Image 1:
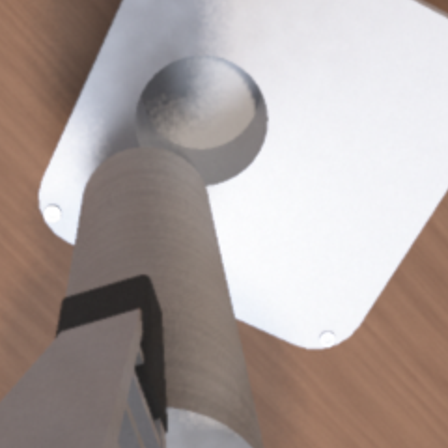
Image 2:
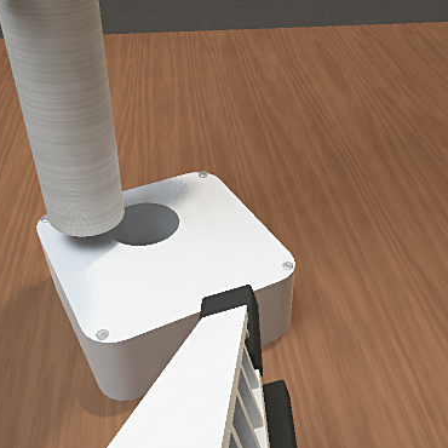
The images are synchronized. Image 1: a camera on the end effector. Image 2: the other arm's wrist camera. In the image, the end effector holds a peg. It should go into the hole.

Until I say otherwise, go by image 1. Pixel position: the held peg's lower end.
[145, 209]
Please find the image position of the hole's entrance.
[201, 122]
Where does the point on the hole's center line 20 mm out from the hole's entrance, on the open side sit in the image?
[201, 147]
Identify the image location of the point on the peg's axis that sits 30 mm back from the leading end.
[146, 258]
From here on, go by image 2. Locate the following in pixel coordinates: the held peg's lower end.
[86, 213]
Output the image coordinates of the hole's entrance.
[143, 223]
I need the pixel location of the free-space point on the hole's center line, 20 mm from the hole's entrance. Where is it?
[137, 183]
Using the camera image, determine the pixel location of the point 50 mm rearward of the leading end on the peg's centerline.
[65, 96]
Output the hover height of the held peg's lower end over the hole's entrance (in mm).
10.4 mm
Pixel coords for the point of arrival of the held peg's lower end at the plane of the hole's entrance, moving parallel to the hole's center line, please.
[91, 233]
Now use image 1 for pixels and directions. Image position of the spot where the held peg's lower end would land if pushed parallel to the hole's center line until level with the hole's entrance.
[147, 195]
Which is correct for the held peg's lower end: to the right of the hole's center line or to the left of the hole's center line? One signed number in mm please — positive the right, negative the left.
-11.6
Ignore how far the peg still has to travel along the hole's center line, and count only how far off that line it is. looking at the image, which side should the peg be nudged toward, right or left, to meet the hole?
right
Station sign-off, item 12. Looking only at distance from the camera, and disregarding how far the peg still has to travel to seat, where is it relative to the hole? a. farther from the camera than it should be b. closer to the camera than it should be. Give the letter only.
a
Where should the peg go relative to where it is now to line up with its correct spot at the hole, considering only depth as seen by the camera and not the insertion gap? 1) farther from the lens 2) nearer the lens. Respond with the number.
2
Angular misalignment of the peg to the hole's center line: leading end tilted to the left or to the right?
Left
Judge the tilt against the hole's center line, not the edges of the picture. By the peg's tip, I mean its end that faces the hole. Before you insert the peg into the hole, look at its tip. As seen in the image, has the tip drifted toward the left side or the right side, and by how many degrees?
The left side, 3 degrees
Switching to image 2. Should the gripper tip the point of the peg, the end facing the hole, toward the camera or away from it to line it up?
Toward the camera
